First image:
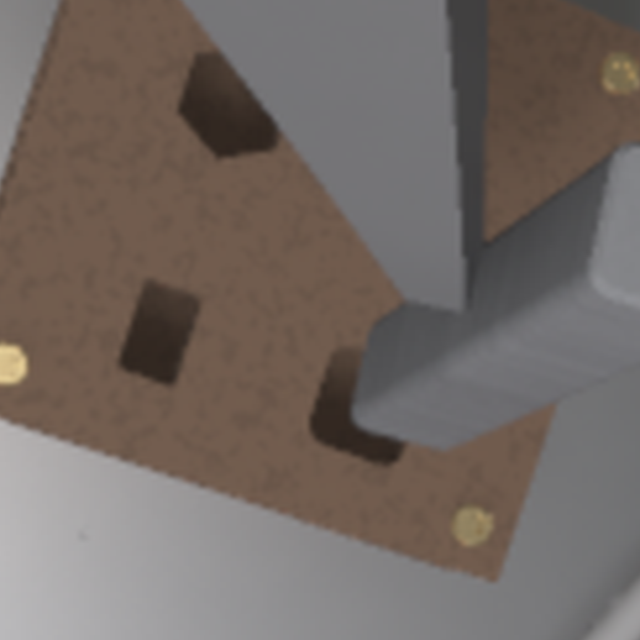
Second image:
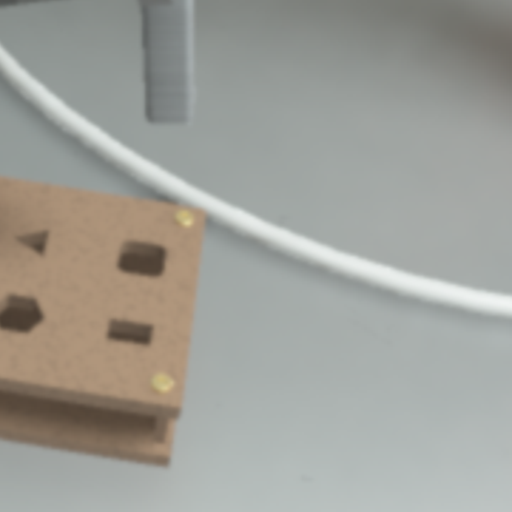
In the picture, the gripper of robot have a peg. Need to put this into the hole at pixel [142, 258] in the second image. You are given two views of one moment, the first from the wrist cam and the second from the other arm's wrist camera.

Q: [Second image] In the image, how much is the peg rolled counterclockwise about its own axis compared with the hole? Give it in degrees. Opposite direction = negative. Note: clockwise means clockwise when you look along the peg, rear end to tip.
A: 4

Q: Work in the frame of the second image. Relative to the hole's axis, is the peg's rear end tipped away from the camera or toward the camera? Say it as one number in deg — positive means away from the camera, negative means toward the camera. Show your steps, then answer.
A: If it were straight, the peg would be seen about 51° from end-on
It's seen about 50° from end-on
Its rear end leans 51 - 50 = 1° toward the camera, so its tip points away from the camera
So: -1

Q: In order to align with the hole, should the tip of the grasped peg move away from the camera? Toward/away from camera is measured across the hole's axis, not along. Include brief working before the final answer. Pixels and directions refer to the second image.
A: The second image: tip at (170, 109), hole at (142, 258)
The first image: tip at (413, 385), hole at (366, 406)
Let g be the gap along the axis, d the offset away from the second image's camera, and s the offset to the right in the second image
s ≈ 1.0 mm
In the second image it looks 32.8 mm out along the axis: 0.71 g + 0.71 d = 32.8
In the first image it looks 4.2 mm out along the axis: 0.23 g + 0.92 d - 0.31 s = 4.2
Solving: g = 55.1 mm, d = -8.9 mm
So: yes

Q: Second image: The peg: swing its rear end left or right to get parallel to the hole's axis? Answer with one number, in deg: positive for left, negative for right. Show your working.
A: Tip at (170, 109)
20 mm back along its center line: (168, 36)
If it were straight, that would be at (181, 35)
The difference has a component of 13.3 px left
At about 4.81 px/mm, that's 13.3 / 4.81 = 2.8 mm
Its rear end leans asin(2.8 / 20) = 8° that way, so its tip points right
So: -8
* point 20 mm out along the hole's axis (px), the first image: (410, 406)
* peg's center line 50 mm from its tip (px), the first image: (603, 277)
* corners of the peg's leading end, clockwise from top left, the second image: (149, 95), (192, 95), (191, 123), (147, 123)
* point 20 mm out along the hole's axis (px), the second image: (151, 200)
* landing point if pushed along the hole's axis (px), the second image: (141, 285)
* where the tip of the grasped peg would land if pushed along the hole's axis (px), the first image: (289, 388)
